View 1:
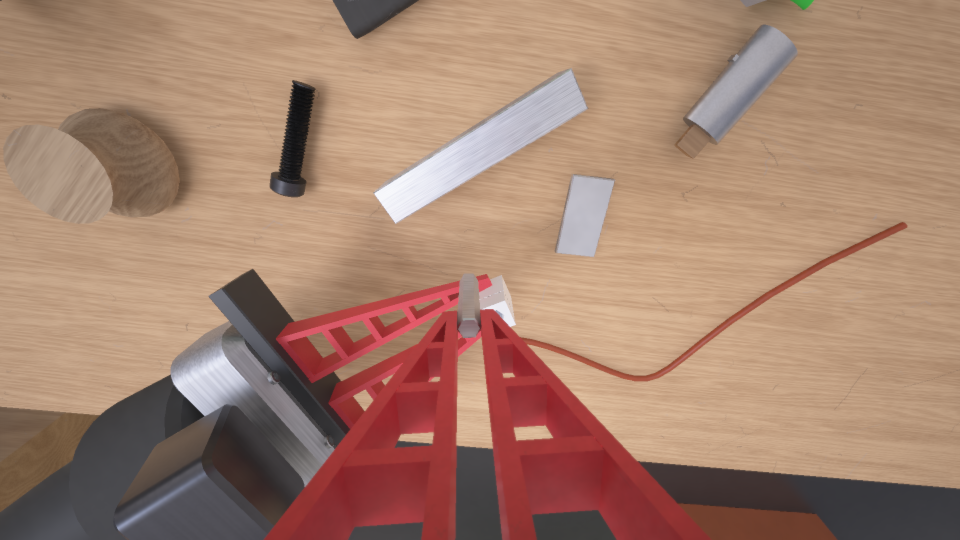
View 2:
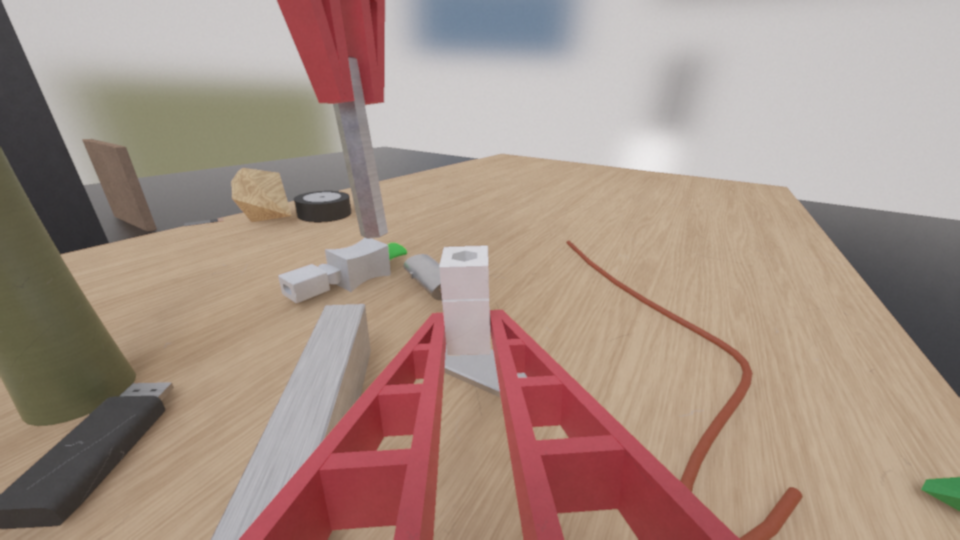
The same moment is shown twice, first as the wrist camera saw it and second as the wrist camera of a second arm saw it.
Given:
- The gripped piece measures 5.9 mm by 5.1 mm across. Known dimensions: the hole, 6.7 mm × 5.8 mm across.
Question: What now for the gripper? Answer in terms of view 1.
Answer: Swing the gripped piece's back end 2.1° left and 3.8° farther from the camera, pivoting on its tip. Roll it 21.4° counterclockwise, as seen from its back end. Shift the gripped piece 8.9 mm right and 17.1 mm farther from the camera. Then push it straight in.

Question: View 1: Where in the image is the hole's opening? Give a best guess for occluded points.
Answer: (495, 318)

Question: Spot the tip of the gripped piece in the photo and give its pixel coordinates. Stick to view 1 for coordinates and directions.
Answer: (468, 280)

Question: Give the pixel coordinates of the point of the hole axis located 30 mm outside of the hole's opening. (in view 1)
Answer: (499, 371)

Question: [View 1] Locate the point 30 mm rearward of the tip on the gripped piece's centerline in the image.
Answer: (468, 321)

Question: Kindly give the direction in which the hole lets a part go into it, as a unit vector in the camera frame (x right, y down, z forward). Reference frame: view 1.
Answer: [0.01, -0.36, 0.93]

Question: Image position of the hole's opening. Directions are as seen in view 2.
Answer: (464, 255)

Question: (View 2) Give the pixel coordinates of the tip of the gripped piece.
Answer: (374, 235)

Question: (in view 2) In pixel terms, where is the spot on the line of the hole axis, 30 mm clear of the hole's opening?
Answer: (456, 112)

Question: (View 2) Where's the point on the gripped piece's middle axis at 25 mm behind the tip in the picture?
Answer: (350, 110)

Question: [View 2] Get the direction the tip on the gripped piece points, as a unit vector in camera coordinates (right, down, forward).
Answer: [0.08, 0.92, 0.37]

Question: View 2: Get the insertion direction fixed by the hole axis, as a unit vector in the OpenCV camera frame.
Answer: [0.03, 0.90, 0.43]

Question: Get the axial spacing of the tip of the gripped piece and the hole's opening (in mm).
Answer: 6.1 mm

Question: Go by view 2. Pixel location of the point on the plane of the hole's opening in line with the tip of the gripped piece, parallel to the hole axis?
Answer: (379, 261)

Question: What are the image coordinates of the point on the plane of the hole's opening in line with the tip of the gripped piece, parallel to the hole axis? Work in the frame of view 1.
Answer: (469, 273)
